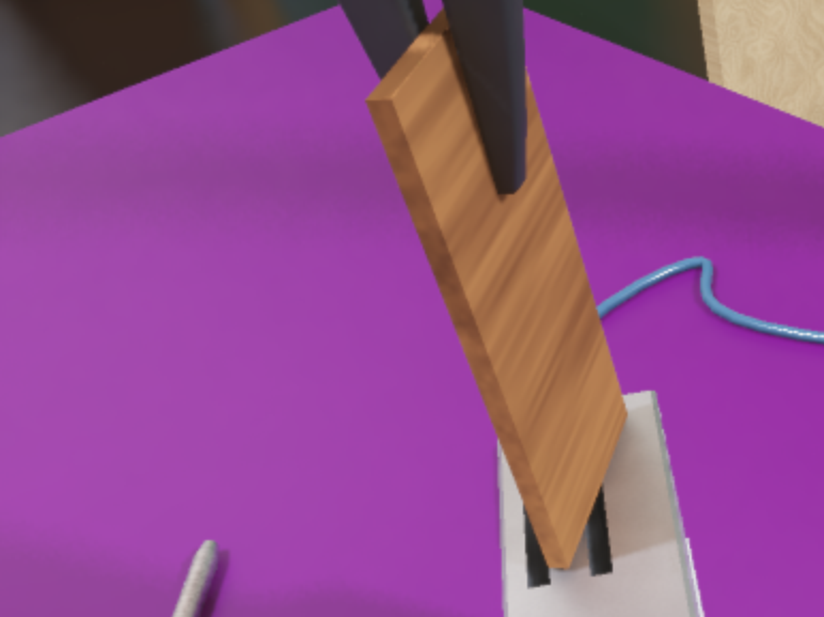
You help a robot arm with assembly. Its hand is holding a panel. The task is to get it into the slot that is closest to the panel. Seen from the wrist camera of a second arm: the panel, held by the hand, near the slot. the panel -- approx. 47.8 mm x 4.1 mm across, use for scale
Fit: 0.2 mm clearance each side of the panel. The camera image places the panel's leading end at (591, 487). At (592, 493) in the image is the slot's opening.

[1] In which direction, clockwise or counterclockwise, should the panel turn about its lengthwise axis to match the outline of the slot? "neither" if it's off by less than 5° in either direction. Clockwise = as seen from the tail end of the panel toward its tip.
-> counterclockwise
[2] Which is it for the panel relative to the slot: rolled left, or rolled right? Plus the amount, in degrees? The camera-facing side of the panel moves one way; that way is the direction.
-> left, 19°
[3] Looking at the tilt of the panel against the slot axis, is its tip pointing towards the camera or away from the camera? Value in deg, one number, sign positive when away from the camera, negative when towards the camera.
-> -2
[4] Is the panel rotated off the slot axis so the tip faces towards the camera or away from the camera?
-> towards
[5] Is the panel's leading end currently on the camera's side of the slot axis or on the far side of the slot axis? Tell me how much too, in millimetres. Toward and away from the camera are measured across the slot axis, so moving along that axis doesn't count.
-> far side, 2 mm
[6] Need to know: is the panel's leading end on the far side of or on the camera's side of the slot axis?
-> far side
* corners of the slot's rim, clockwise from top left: (574, 424), (594, 420), (613, 572), (590, 576)
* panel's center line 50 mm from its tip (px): (522, 283)
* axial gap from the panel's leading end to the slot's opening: 0 mm
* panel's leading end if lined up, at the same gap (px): (592, 492)
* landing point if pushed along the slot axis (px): (591, 489)
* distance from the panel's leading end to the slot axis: 2 mm
